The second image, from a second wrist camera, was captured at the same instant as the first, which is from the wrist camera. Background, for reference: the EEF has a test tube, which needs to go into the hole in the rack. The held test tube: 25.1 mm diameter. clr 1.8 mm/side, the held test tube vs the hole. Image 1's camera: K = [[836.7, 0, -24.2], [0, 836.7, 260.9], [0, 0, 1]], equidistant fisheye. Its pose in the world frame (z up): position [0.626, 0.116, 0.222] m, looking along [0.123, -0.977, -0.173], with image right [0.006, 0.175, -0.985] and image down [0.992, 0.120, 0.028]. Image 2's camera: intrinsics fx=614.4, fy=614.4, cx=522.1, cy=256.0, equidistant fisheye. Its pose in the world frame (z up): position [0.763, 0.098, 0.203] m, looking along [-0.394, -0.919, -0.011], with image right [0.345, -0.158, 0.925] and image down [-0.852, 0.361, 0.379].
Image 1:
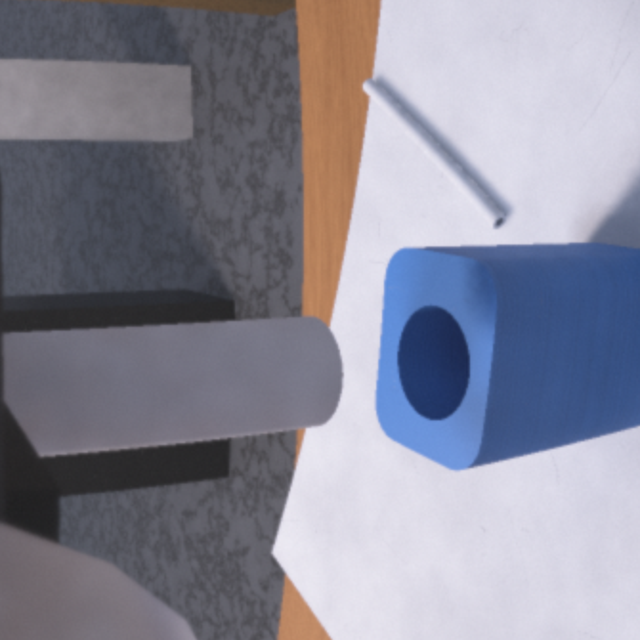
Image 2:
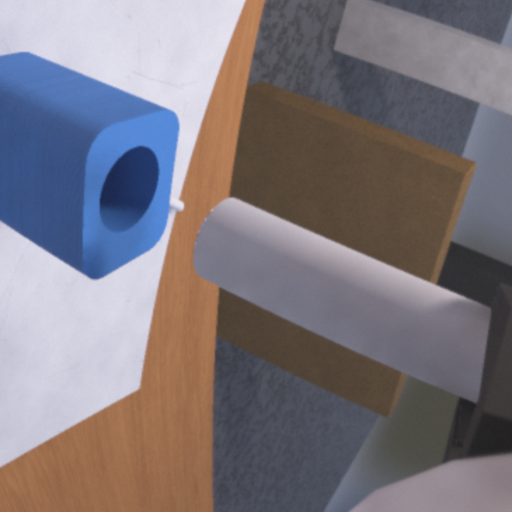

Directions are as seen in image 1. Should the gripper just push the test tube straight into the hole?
Yes. It's lined up and straight, so push it straight in.
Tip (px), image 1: (315, 371)
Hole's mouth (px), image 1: (432, 363)
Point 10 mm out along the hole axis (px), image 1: (402, 366)
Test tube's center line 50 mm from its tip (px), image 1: (109, 389)
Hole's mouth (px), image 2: (130, 189)
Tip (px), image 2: (216, 236)
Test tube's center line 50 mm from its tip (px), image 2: (365, 305)
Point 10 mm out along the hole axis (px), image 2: (152, 200)
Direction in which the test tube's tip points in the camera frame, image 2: [-0.93, -0.38, 0.01]
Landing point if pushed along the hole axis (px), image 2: (129, 194)
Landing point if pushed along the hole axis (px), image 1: (433, 358)
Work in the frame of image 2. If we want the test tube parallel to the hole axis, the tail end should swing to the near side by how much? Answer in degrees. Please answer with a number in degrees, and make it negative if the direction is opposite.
0.0
